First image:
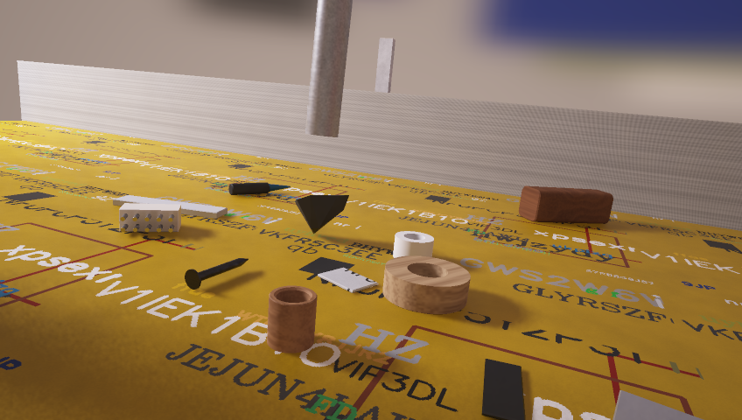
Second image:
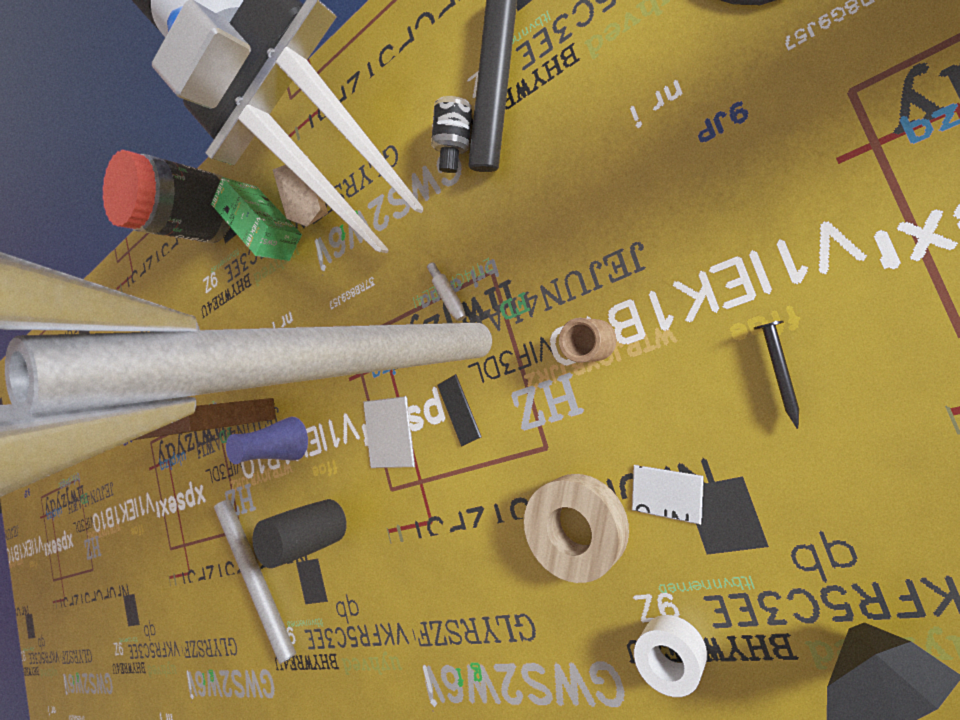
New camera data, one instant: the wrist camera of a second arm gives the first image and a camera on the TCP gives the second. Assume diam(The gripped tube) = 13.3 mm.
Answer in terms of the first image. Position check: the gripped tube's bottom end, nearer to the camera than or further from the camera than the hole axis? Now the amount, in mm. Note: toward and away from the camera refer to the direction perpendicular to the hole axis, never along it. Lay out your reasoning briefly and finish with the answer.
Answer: The first image: tip at (321, 135), hole at (293, 294)
The second image: tip at (476, 340), hole at (579, 340)
Let g be the gap along the axis, d the offset away from the first image's camera, and s the offset to the right in the first image
s ≈ 7.7 mm
In the first image it looks 63.7 mm out along the axis: 0.91 g + 0.4 d - 0.01 s = 63.7
In the second image it looks 37.9 mm out along the axis: 0.37 g - 0.7 d + 0.61 s = 37.9
Solving: g = 73.8 mm, d = -8.4 mm
Answer: nearer, 8.4 mm
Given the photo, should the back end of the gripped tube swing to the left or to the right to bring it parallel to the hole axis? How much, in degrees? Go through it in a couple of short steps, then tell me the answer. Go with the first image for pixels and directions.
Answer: Tip at (321, 135)
50 mm back along its center line: (334, 4)
If it were straight, that would be at (330, 2)
The difference has a component of 4.5 px to the right
At about 2.64 px/mm, that's 4.5 / 2.64 = 1.7 mm
Its back end leans asin(1.7 / 50) = 2° that way, so its tip points to the left
Answer: left, 2°
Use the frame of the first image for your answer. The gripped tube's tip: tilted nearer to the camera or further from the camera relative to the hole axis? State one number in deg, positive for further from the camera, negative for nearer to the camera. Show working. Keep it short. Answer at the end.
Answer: Tip at (321, 135)
50 mm back along its center line: (334, 4)
If it were straight, that would be at (330, 2)
The difference has a component of 0.8 px further from the camera
At about 0.5 px/mm, that's 0.8 / 0.5 = 1.6 mm
Its back end leans asin(1.6 / 50) = 2° that way, so its tip points nearer to the camera
Answer: -2
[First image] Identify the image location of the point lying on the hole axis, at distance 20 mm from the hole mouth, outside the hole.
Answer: (295, 252)
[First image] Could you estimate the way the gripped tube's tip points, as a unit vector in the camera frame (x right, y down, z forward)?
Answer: [-0.12, 0.97, 0.19]
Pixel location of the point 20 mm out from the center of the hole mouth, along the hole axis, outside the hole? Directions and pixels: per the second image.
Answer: (562, 339)
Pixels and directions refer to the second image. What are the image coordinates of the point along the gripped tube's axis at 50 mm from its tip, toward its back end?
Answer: (385, 347)
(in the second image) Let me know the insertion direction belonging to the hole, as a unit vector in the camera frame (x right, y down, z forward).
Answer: [0.54, -0.02, 0.84]
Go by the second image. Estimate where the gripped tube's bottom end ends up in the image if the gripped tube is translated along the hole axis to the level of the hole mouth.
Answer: (557, 340)
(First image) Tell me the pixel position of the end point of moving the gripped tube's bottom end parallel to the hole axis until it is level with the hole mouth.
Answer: (310, 302)
